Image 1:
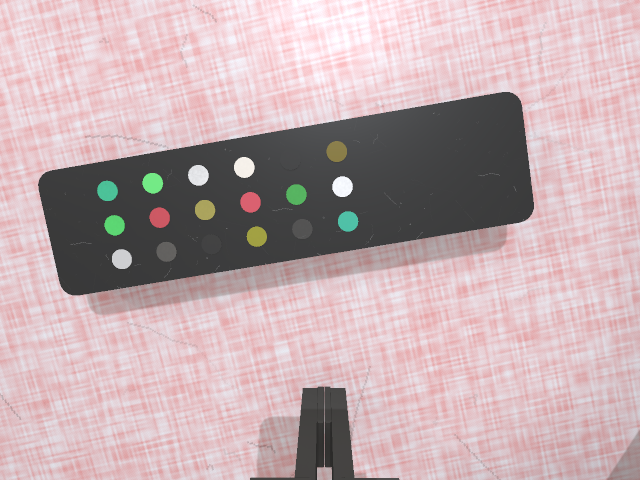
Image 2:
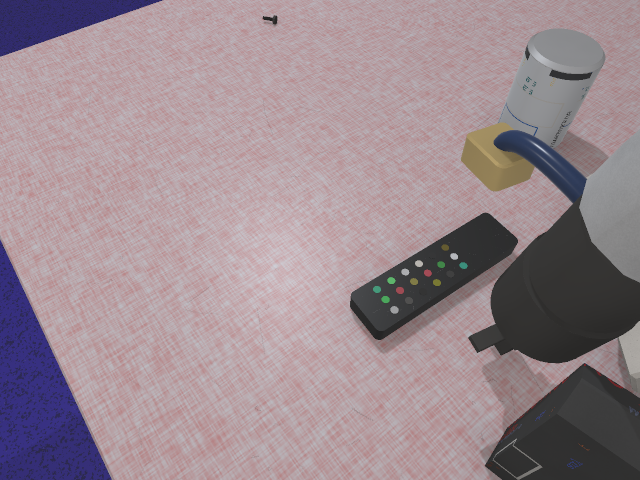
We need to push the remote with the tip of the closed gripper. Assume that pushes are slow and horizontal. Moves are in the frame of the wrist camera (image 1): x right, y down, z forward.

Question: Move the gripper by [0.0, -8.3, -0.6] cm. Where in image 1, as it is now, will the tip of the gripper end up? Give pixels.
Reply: [323, 192]

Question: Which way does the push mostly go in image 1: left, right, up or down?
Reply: up

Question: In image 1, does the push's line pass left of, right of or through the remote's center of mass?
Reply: Right of it

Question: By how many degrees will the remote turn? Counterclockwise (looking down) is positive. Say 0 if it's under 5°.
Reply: 18
